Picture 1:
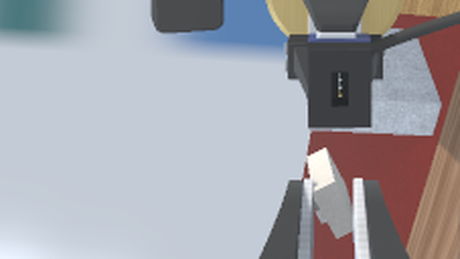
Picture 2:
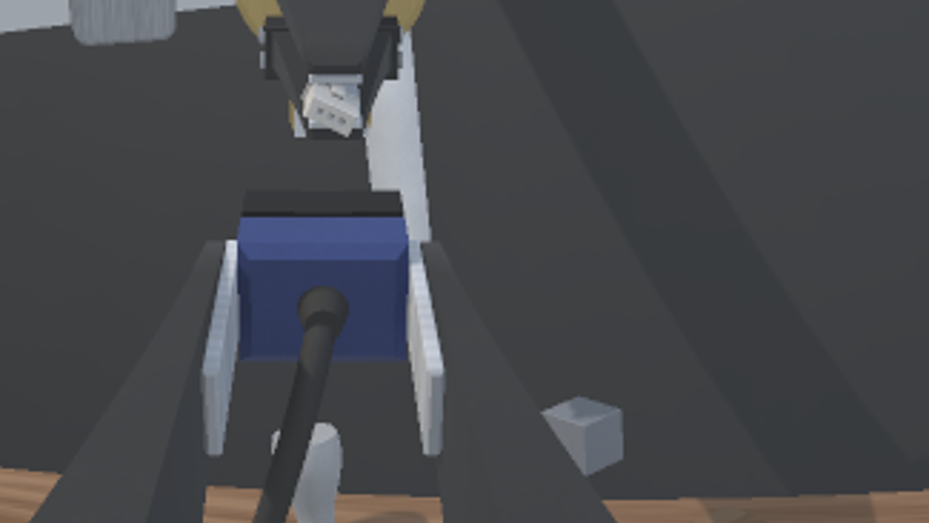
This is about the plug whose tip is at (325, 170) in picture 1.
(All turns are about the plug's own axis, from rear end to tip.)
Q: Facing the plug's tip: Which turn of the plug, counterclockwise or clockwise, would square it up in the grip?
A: Counterclockwise

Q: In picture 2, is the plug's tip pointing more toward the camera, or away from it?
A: Toward

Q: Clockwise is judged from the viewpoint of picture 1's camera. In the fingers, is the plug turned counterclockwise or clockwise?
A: Counterclockwise

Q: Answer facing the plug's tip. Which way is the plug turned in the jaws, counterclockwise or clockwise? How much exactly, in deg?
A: 26° clockwise

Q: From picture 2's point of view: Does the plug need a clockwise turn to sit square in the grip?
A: No
